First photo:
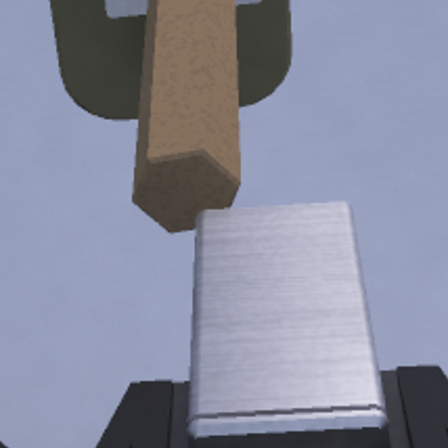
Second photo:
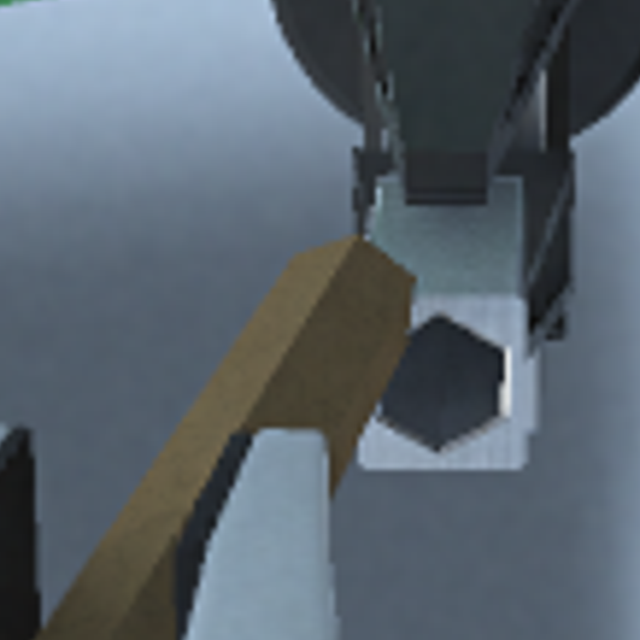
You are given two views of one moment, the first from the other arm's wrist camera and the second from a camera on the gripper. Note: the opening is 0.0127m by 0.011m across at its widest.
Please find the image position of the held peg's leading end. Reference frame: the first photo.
(186, 194)

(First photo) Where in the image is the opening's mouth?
(277, 264)

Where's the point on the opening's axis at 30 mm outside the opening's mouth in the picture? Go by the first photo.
(269, 136)

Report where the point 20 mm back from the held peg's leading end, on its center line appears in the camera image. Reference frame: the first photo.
(188, 94)

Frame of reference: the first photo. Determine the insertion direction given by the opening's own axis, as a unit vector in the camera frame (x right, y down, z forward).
[0.00, 0.45, -0.90]

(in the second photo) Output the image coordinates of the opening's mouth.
(441, 384)

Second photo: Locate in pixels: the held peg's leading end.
(351, 297)

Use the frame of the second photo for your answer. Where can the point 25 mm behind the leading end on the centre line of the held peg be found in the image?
(285, 412)

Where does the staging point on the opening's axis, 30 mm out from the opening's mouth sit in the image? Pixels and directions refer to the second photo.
(428, 536)

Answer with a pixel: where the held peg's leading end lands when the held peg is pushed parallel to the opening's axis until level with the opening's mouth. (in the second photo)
(354, 283)

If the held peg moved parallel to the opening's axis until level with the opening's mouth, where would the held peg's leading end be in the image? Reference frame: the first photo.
(185, 210)

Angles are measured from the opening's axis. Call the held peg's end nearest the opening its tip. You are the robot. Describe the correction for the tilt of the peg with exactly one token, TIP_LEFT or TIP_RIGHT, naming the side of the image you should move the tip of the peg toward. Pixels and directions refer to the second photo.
TIP_LEFT

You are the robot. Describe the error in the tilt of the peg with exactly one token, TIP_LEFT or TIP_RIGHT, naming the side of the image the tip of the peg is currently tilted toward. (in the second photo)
TIP_RIGHT

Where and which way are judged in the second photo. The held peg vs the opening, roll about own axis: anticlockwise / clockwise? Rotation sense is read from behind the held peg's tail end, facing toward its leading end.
clockwise

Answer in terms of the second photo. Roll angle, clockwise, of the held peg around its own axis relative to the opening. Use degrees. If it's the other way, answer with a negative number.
7.8

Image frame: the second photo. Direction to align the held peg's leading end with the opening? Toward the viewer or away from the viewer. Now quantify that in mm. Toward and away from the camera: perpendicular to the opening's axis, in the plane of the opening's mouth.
away, 8.3 mm

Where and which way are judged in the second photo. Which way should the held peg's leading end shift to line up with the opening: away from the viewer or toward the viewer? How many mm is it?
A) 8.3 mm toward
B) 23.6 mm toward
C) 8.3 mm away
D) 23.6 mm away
C

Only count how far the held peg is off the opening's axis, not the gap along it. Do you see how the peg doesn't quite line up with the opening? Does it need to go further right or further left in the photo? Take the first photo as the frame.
It needs to go further right.

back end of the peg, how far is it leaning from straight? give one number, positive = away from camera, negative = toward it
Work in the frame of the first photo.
-7.5°
